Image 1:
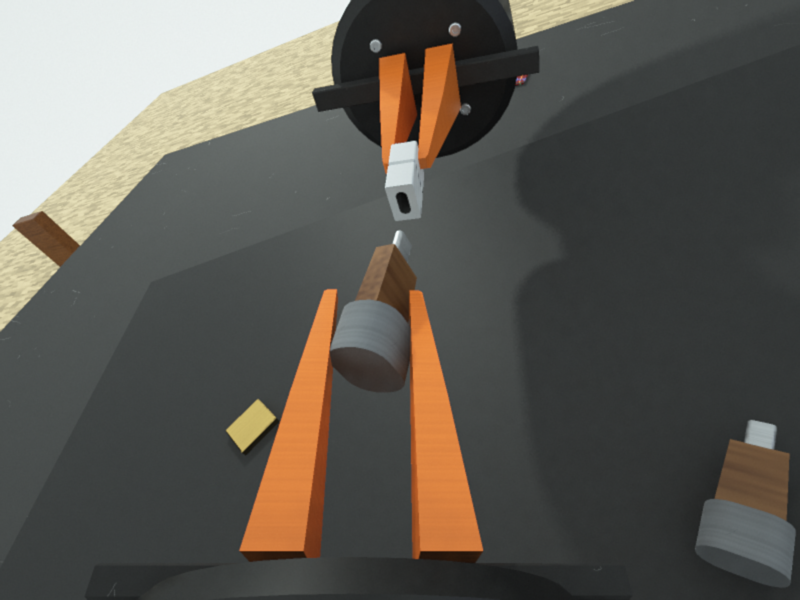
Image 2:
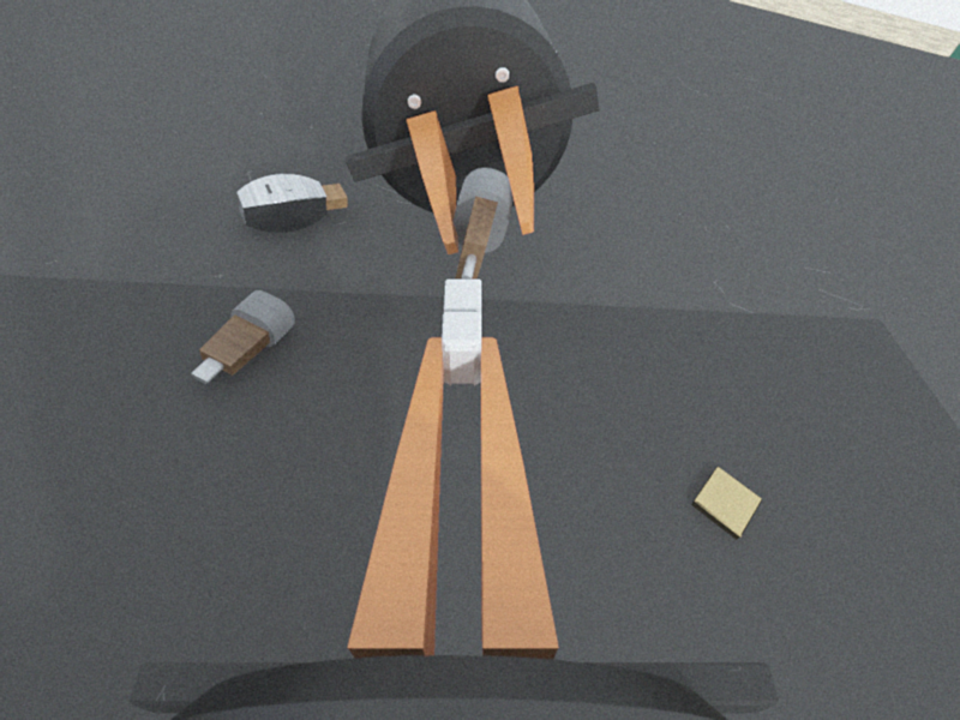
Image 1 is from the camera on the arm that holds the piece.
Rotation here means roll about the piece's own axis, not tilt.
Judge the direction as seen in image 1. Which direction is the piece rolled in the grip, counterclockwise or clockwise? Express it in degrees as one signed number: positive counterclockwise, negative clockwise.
28.3
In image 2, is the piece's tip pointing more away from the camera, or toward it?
toward
